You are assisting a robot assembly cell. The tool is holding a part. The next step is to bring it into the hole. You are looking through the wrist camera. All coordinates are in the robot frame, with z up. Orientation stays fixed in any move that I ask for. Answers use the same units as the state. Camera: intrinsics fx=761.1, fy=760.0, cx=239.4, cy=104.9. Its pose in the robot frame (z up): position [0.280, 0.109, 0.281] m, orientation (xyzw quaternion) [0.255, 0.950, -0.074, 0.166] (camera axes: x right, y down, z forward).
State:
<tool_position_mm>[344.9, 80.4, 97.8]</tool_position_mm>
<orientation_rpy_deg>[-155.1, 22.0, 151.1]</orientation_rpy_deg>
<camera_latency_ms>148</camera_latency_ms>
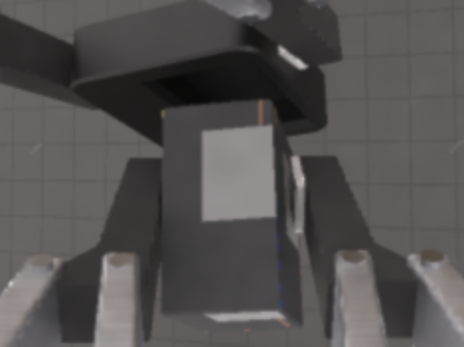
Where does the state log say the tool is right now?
[344.9, 80.4, 97.8]

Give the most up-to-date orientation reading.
[-155.1, 22.0, 151.1]
